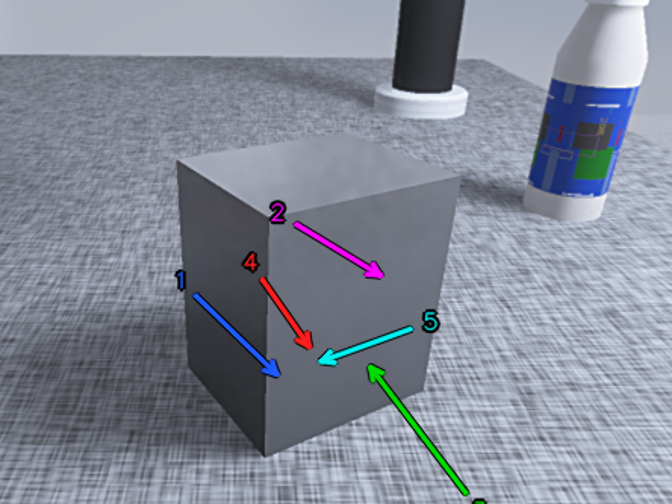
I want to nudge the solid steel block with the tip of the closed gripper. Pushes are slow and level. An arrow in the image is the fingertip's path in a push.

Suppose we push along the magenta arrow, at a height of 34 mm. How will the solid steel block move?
It slides, and turns clockwise by about 30° (seen from above).

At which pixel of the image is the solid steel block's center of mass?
(308, 282)

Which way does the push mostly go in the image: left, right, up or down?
right
